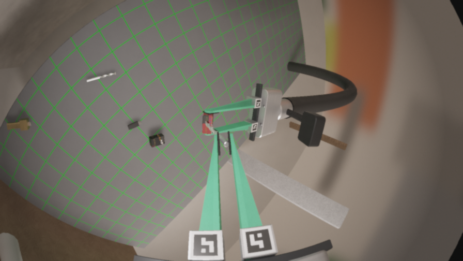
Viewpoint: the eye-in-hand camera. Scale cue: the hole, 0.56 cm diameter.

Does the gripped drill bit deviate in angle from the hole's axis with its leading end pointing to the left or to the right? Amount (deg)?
20 degrees left
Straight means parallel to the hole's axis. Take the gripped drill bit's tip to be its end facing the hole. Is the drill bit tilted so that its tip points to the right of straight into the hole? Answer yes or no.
no
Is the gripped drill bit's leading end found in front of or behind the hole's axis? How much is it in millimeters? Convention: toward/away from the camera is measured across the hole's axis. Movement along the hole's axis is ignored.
3 mm in front
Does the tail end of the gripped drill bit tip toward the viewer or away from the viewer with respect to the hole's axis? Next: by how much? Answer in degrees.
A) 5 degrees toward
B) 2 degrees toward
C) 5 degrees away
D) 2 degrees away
A
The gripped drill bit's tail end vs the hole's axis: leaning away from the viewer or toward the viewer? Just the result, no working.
Toward
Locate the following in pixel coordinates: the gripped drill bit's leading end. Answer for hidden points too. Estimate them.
(206,122)
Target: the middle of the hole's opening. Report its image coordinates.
(207,123)
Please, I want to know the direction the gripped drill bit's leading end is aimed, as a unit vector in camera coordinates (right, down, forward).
[-0.38, -0.33, 0.86]
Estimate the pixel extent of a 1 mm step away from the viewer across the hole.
0.7
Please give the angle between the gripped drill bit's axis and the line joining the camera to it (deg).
24
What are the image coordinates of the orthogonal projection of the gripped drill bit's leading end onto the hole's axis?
(206,125)
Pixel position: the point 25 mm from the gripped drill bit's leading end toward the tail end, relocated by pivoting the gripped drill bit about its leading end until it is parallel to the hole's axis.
(204,130)
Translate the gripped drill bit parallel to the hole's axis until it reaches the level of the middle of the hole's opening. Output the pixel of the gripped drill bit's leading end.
(206,120)
